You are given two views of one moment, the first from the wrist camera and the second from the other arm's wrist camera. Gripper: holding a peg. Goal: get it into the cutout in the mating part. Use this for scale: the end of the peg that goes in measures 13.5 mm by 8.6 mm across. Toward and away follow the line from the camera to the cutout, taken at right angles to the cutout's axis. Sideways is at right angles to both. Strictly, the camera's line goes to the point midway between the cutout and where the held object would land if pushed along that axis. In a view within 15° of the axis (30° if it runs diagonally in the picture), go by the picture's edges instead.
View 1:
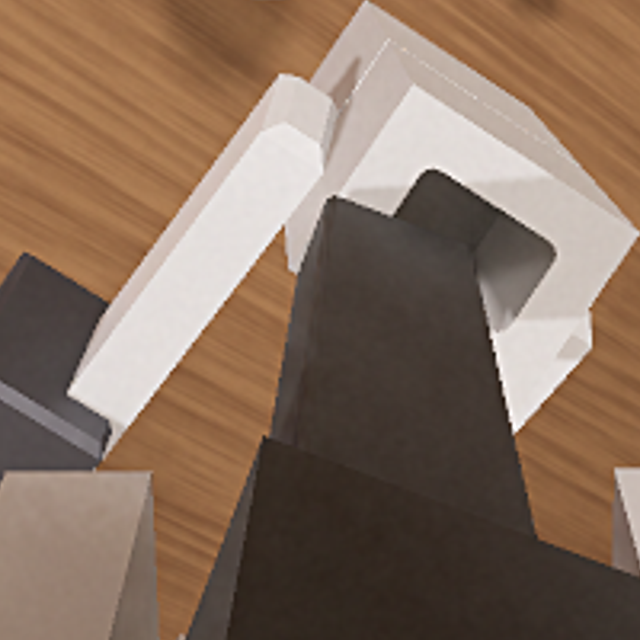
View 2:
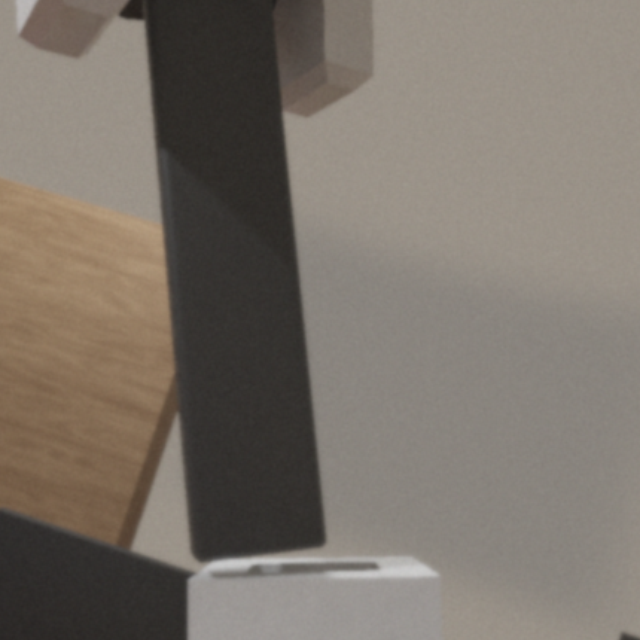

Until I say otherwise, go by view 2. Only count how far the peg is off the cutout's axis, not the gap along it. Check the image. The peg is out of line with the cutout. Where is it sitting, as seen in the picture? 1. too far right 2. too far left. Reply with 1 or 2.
2

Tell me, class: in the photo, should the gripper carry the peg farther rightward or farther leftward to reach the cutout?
It should carry it farther rightward.

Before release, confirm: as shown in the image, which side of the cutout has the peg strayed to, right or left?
Left

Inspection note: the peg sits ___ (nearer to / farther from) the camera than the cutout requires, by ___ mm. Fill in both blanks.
Nearer to, 4.2 mm

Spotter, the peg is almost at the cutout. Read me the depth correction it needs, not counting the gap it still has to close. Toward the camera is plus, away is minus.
-4.2 mm

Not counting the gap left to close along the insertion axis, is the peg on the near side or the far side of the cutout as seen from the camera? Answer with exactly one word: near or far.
near

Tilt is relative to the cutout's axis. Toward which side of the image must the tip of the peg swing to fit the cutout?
Left

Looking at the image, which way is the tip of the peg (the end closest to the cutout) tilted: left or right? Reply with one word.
right
